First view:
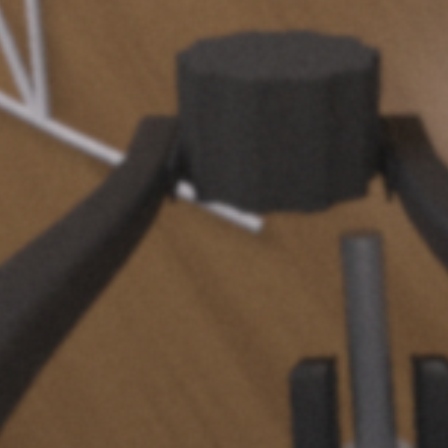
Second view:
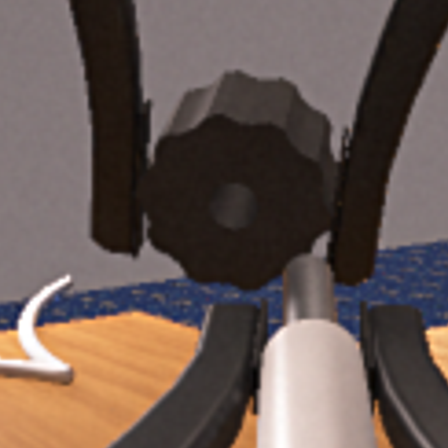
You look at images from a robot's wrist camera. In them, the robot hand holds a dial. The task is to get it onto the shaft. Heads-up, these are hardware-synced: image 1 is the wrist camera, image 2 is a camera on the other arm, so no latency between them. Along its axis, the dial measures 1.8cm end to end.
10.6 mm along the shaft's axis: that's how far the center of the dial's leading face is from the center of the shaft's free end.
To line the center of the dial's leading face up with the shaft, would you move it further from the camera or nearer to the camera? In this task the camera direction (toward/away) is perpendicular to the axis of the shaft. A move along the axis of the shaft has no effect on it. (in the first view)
further
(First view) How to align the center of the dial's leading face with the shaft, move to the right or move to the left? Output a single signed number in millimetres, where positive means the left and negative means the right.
-11
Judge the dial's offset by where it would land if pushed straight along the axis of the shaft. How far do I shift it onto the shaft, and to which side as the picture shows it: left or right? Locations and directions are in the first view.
11 mm to the right
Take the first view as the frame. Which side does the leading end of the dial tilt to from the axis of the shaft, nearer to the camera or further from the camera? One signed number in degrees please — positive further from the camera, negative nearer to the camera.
12
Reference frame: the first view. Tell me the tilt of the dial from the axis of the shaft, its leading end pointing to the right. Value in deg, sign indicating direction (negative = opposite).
-4
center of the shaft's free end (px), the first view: (360, 233)
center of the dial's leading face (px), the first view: (279, 176)
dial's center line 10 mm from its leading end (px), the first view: (279, 109)
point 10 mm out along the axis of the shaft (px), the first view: (355, 167)
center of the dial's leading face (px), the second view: (233, 206)
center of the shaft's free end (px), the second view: (307, 278)
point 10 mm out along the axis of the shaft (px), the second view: (306, 258)
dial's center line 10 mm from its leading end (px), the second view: (242, 178)
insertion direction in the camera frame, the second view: [0.04, 0.30, -0.95]
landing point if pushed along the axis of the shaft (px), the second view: (230, 224)
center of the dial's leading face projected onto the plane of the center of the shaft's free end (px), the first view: (285, 249)
